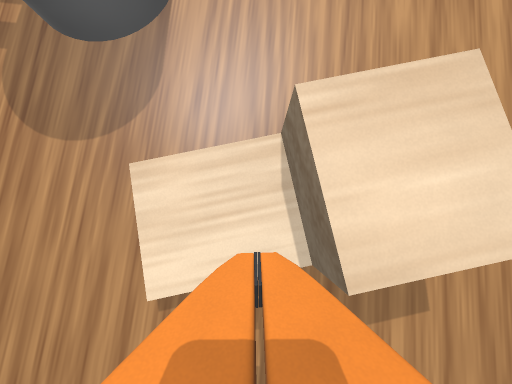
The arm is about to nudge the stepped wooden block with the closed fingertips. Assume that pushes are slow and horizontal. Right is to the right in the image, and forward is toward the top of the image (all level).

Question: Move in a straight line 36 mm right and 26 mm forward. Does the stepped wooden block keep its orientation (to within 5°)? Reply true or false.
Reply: false
